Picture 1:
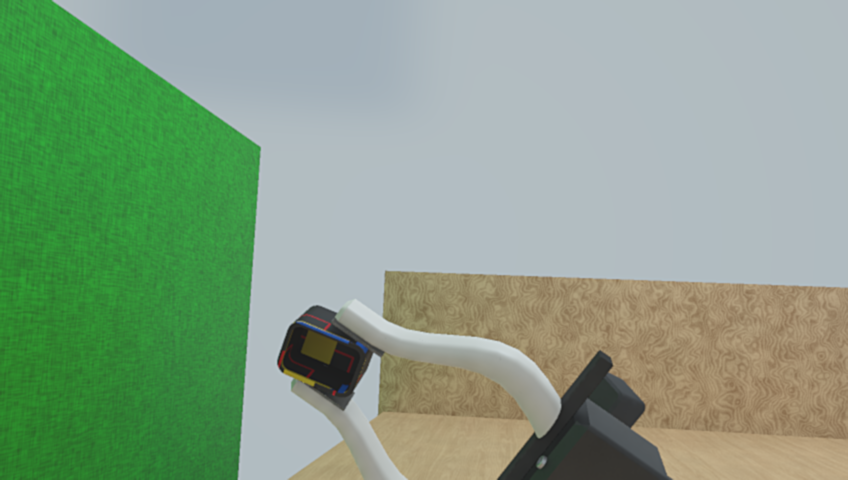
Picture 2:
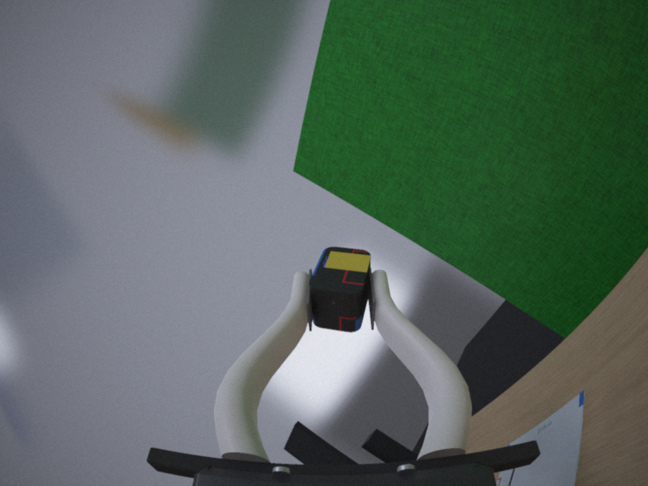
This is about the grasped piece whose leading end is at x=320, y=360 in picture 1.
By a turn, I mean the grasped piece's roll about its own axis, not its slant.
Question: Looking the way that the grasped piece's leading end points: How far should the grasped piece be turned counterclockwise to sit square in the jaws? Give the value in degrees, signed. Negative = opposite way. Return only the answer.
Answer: 13.2
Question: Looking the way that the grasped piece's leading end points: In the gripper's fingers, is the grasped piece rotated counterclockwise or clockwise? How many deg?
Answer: 13.2° clockwise
